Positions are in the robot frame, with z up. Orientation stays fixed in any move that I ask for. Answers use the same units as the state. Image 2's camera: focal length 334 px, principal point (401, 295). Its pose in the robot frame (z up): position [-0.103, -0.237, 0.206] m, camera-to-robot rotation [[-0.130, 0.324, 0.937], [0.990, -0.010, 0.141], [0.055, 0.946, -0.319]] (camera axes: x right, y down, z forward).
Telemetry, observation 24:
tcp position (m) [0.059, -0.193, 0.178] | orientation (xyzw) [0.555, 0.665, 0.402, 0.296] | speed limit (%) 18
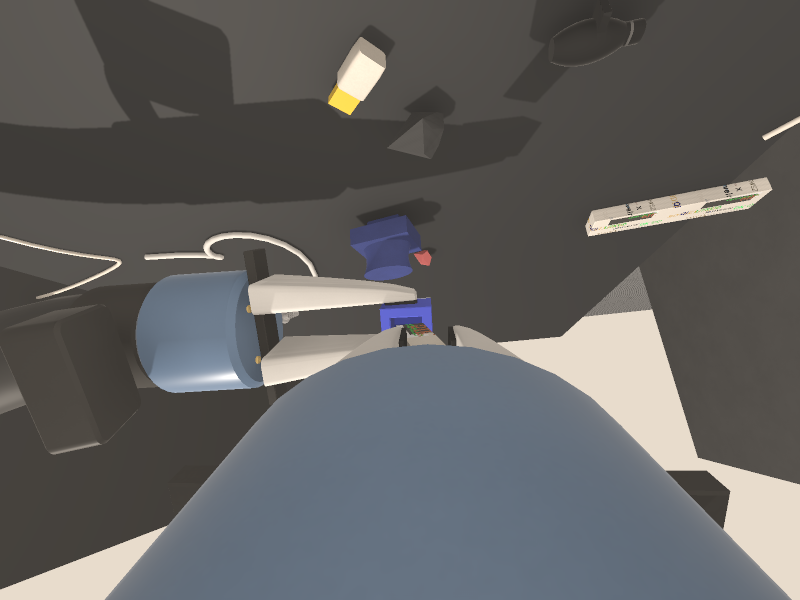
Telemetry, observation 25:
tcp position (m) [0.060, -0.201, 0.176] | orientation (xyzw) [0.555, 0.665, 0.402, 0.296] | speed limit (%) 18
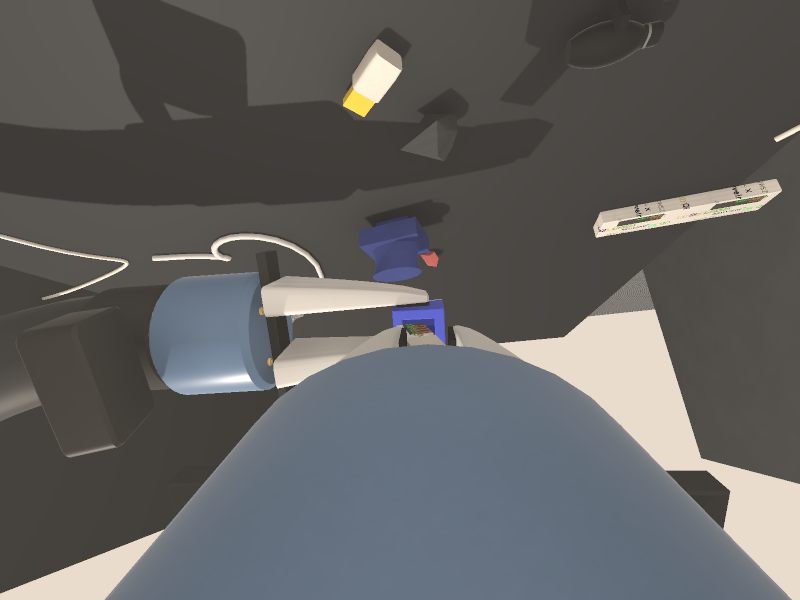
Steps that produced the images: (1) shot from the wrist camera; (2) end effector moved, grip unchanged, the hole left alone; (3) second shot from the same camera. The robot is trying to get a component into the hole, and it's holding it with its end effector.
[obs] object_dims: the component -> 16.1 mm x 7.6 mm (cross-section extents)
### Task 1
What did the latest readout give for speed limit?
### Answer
18%
